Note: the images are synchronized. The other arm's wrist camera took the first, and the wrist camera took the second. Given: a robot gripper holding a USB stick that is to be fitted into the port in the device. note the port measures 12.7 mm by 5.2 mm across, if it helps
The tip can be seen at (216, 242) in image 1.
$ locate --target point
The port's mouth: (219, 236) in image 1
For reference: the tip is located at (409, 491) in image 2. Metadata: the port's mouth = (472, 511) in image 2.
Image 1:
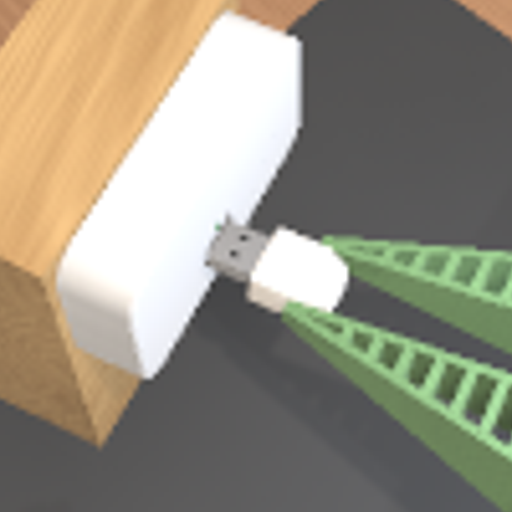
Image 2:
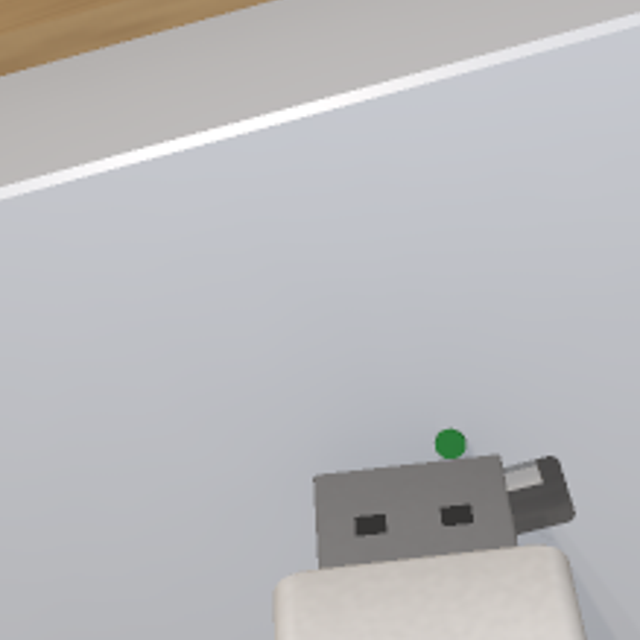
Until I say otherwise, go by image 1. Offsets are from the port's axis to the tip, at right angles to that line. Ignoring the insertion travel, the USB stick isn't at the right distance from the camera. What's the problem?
It's too close to the camera.
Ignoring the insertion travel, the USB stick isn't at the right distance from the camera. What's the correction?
Move it farther from the camera.
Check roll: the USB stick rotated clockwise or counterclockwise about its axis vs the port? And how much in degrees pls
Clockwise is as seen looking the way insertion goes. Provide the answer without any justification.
clockwise, 10.6°
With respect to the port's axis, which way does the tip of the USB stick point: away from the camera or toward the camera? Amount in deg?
toward, 3.1°
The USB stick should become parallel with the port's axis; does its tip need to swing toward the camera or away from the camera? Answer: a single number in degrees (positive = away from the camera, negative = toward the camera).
3.1
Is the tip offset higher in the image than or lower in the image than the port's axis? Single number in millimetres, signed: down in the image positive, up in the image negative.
2
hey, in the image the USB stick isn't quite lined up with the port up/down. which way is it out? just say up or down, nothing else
down
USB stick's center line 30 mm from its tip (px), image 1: (332, 292)
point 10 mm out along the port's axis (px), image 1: (256, 252)
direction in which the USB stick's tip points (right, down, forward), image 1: [-0.91, -0.39, 0.16]
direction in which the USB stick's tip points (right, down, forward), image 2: [-0.04, -0.33, 0.94]
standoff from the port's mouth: 1 mm
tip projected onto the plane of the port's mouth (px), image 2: (408, 478)
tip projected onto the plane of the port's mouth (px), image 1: (211, 239)
